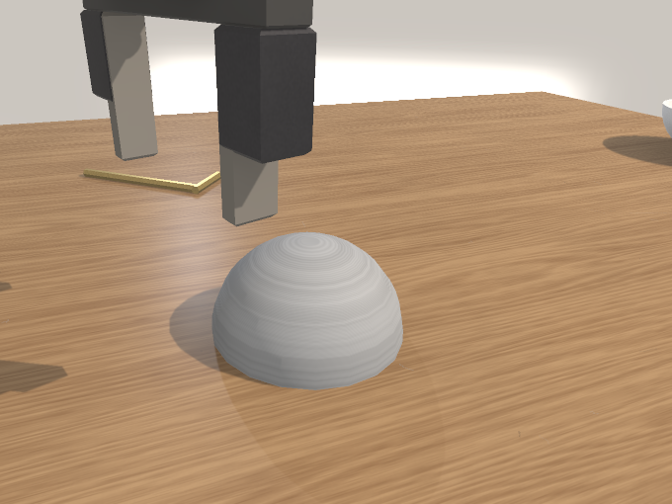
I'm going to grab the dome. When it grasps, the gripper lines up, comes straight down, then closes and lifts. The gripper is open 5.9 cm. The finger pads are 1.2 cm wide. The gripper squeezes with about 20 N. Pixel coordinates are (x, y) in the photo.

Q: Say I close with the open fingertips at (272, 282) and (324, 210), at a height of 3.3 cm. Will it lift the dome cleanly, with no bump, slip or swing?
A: No
